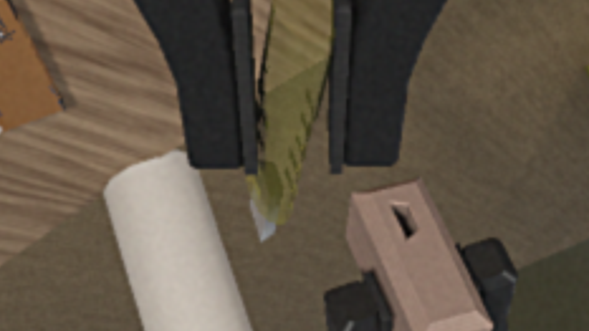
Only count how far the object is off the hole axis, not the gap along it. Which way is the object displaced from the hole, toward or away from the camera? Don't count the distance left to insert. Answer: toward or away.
toward
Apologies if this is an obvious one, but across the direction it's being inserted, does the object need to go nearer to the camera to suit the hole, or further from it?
further
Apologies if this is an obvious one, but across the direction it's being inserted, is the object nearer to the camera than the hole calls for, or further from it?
nearer
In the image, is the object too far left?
Yes
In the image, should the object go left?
No
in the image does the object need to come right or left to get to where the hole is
right
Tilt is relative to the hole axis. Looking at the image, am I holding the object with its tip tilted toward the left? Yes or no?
Yes
